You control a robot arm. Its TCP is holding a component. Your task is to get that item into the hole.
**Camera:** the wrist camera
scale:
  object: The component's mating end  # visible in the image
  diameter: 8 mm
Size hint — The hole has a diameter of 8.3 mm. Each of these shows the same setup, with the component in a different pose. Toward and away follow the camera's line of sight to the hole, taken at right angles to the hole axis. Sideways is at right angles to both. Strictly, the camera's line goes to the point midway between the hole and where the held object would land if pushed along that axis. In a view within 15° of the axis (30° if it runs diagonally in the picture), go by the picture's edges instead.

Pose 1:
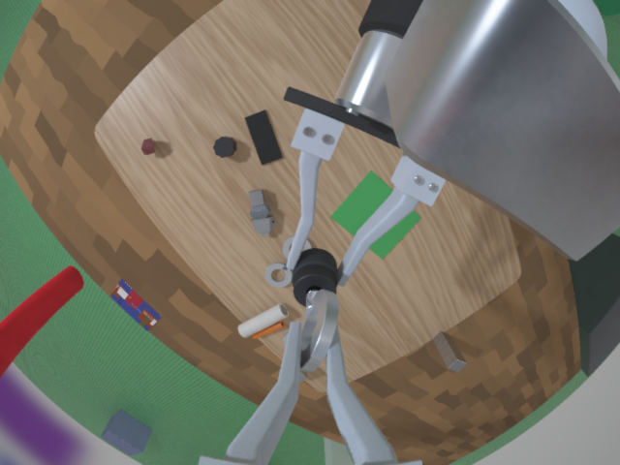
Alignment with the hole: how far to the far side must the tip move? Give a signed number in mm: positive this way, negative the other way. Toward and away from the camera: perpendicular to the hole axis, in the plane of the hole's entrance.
0.0

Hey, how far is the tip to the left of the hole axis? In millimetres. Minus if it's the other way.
0.0
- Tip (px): (314, 296)
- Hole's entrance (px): (314, 292)
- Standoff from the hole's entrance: 2.8 mm

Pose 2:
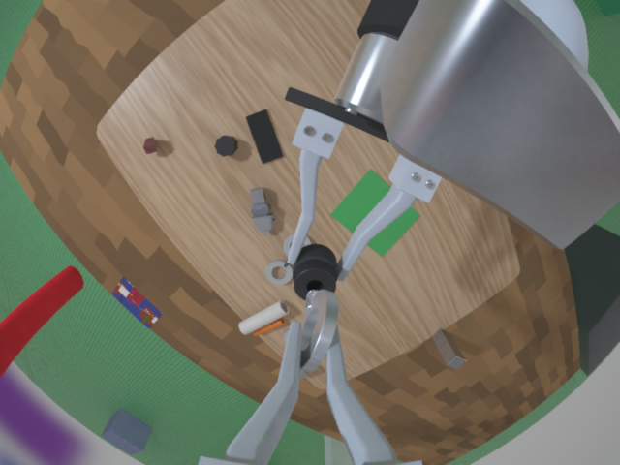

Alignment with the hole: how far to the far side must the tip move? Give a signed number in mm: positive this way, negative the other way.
0.0

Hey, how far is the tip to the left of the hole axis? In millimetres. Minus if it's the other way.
0.0
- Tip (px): (314, 296)
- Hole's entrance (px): (315, 286)
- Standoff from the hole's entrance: 7.2 mm

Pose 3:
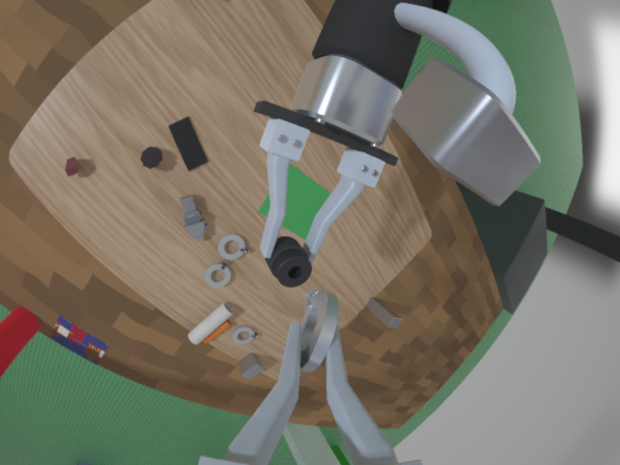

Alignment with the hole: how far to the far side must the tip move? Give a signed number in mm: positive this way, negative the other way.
5.1
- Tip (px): (314, 296)
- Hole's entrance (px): (295, 272)
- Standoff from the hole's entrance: 29.2 mm

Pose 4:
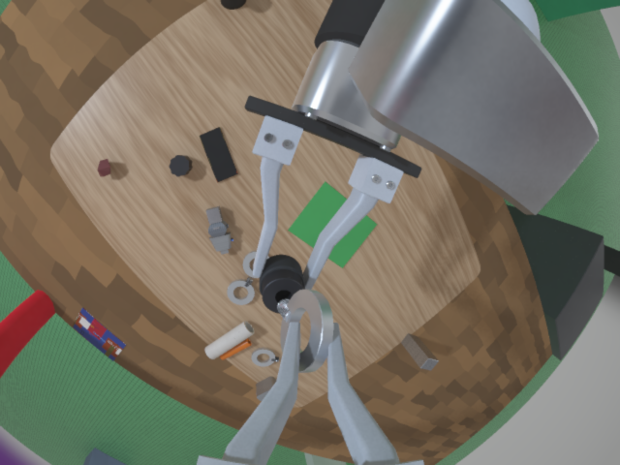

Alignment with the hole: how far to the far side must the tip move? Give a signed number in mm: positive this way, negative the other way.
-2.5
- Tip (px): (284, 306)
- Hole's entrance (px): (283, 297)
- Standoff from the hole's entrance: 3.9 mm

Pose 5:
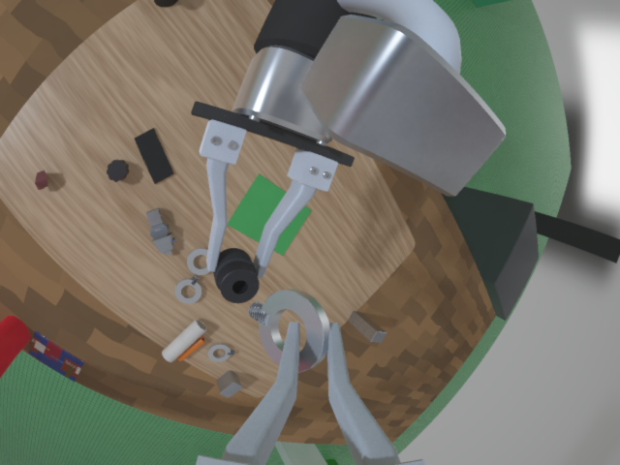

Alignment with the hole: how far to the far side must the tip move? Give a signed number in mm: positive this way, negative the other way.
0.3

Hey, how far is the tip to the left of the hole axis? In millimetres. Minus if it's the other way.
-2.4
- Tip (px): (254, 309)
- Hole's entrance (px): (240, 287)
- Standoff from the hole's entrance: 21.0 mm

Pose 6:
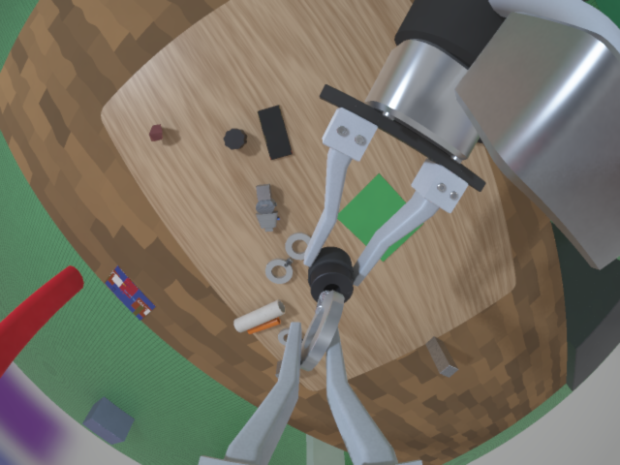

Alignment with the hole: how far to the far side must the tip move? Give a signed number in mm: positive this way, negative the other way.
-0.5

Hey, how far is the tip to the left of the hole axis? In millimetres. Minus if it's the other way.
2.1
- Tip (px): (327, 297)
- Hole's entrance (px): (331, 290)
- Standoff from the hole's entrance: 4.2 mm
